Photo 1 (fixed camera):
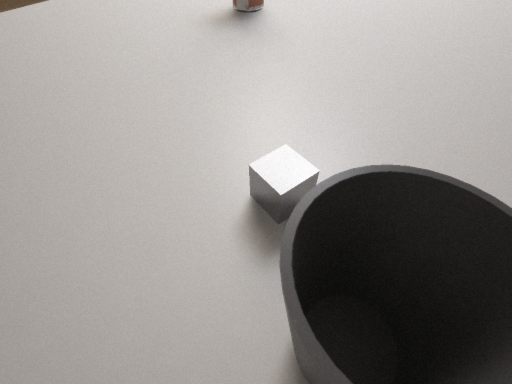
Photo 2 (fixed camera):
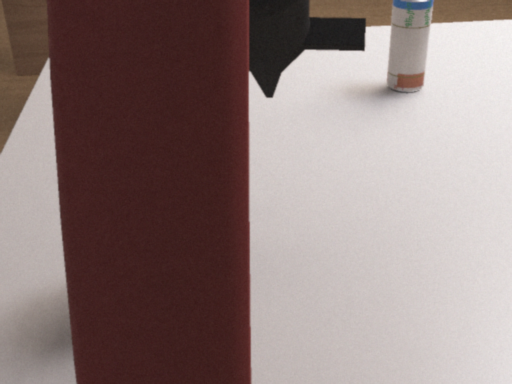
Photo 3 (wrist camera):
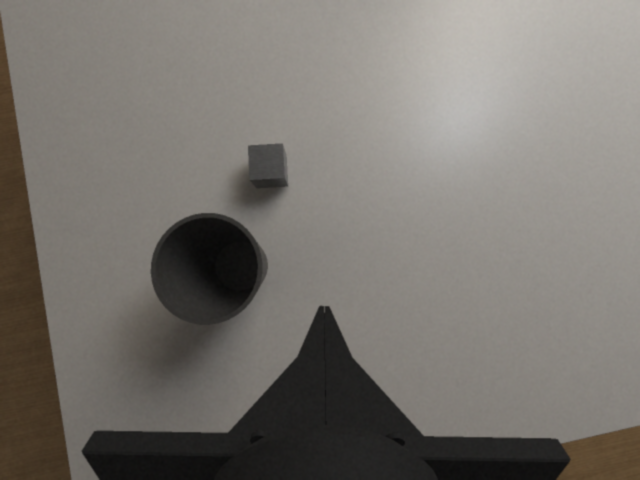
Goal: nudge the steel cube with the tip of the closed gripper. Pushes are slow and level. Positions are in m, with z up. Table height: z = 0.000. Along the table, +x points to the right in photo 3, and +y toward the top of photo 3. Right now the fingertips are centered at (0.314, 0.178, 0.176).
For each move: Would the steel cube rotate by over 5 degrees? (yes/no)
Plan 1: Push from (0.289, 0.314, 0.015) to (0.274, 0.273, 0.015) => yes
